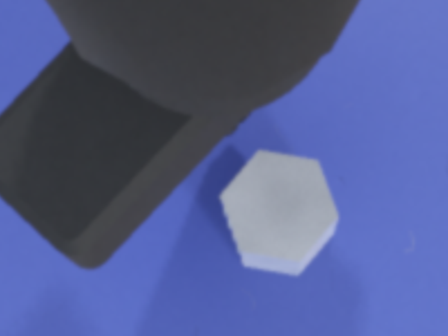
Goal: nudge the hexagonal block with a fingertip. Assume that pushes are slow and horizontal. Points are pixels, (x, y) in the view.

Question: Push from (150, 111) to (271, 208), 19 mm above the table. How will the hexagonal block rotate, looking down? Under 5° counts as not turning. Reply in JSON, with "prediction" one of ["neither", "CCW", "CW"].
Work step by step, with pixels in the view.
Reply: In the view, it goes mostly right.
The center of mass is at (279, 215).
The push's line passes through the center of mass.
Pushing right, through the center of mass, slides it with almost no turn.
Answer: {"prediction": "neither"}
